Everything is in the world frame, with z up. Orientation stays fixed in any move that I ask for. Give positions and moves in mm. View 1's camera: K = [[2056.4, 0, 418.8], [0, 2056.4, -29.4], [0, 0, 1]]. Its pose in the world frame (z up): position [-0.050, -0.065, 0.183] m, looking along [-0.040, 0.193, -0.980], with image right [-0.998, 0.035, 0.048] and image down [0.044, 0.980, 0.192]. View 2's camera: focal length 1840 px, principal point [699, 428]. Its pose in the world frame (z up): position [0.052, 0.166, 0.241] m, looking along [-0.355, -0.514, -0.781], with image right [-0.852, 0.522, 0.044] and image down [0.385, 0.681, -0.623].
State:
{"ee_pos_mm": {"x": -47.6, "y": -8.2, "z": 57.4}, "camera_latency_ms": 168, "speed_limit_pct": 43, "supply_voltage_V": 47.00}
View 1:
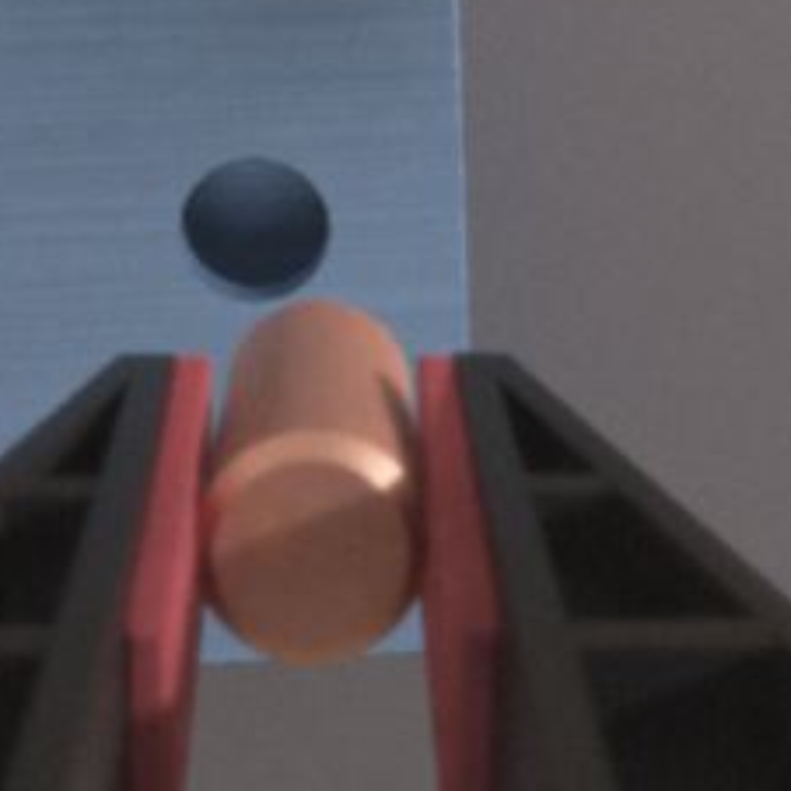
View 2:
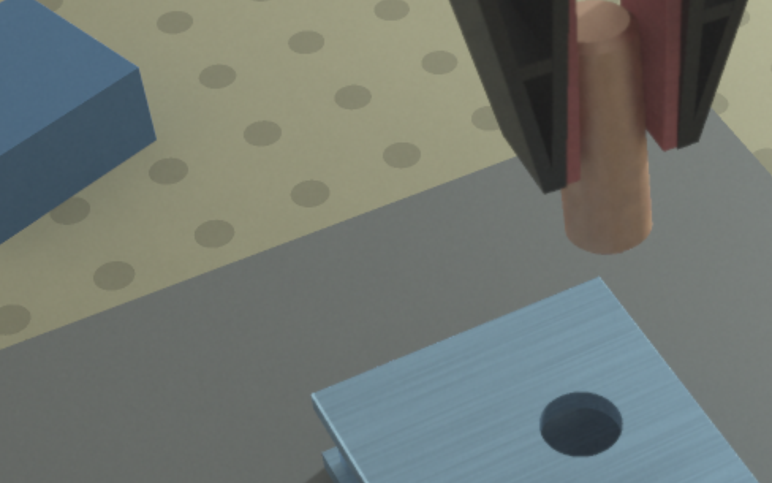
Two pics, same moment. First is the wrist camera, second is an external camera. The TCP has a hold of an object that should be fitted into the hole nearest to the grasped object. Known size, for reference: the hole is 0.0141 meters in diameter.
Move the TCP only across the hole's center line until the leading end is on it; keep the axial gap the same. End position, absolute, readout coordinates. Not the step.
{"x": -41.6, "y": -6.8, "z": 57.4}

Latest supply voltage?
47.00 V

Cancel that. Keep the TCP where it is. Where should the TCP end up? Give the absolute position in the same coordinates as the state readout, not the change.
{"x": -47.6, "y": -8.2, "z": 57.4}
